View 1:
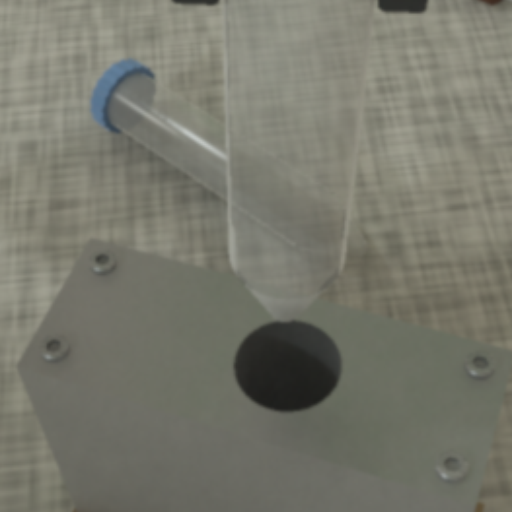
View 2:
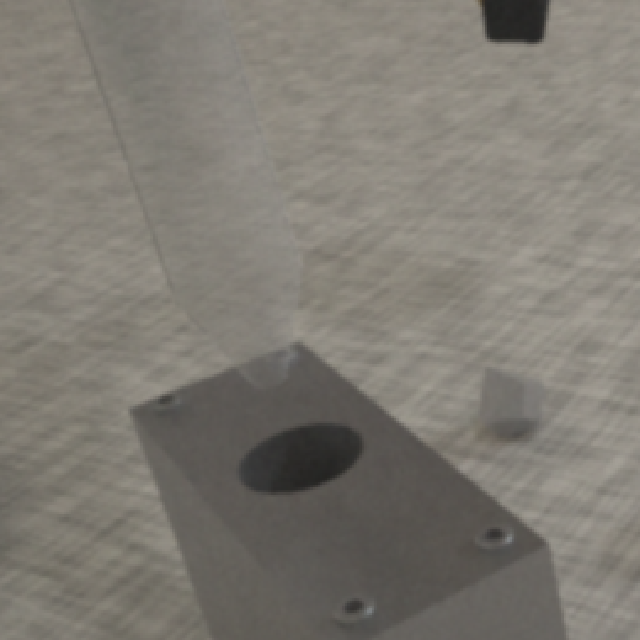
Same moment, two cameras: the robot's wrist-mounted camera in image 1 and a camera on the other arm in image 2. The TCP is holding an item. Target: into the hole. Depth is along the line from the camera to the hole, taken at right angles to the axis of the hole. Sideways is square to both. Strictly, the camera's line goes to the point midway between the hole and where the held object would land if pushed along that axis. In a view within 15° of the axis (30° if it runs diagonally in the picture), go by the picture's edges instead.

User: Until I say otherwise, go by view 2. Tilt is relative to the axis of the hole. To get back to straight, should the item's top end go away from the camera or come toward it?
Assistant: Toward

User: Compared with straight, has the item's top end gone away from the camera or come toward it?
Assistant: Away

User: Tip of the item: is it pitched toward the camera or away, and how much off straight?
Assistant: Toward, 2.2°

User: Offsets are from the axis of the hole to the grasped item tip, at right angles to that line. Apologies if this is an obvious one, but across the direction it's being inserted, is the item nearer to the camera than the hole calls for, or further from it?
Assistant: nearer

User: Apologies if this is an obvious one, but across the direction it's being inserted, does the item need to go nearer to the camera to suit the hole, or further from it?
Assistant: further

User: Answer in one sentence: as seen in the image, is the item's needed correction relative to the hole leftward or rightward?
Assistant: Its needed correction is rightward.

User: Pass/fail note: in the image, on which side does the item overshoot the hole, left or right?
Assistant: Left
